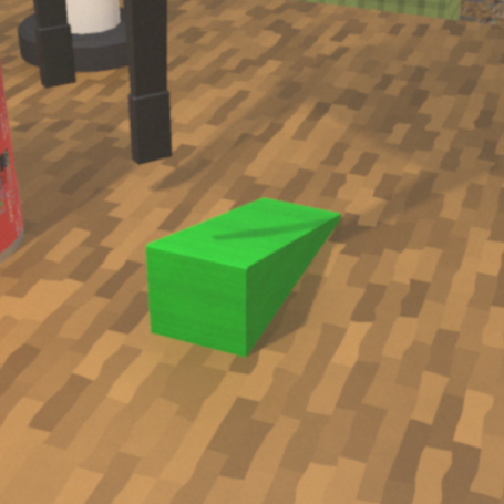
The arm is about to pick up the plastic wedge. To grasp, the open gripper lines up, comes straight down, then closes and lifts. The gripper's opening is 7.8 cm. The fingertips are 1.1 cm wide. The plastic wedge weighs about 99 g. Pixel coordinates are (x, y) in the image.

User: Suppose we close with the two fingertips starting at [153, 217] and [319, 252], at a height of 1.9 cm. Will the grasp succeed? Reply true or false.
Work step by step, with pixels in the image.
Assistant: Way in: clear.
The fingers overlap it by 0.6 cm from their tips.
Width at the pads: 4.1 cm
Once gripped, the pads press on it head-on.
Weight: about 99 g
Center of mass: [240, 262], 1.2 cm horizontally from the middle of where it's gripped
The pads can hold that.
Answer: true
